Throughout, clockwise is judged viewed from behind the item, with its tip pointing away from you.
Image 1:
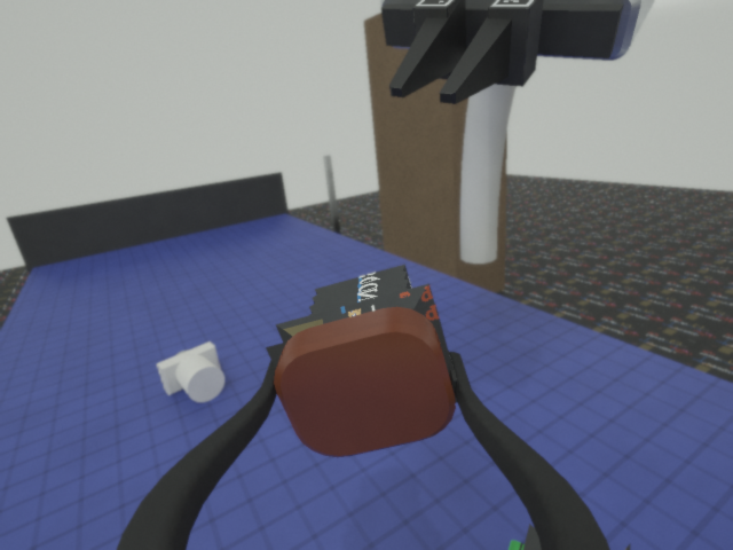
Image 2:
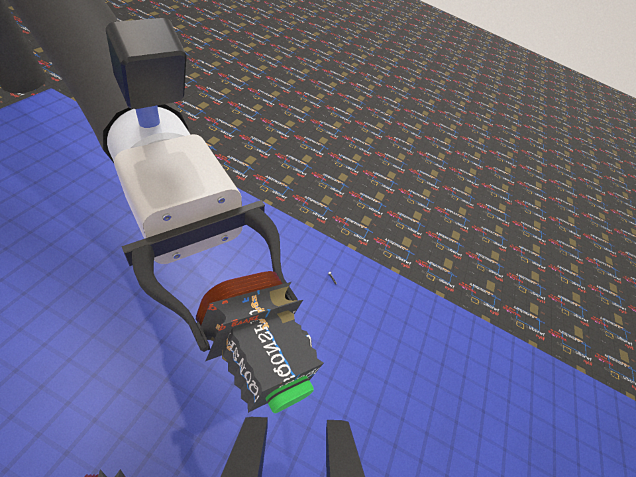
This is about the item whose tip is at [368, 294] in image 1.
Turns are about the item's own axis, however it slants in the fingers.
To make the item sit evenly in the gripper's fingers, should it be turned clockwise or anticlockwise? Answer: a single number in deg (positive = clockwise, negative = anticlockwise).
18
